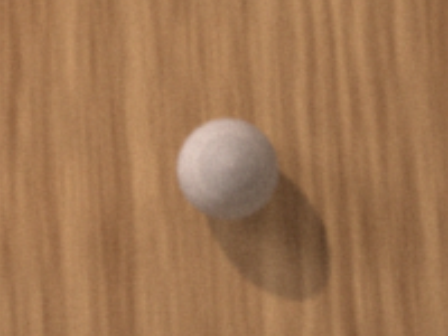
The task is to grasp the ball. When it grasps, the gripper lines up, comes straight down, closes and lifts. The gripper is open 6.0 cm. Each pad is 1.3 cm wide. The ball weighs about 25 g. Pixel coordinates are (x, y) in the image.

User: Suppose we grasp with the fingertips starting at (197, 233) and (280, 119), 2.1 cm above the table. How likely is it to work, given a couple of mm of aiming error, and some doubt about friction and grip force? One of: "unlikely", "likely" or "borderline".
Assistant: likely
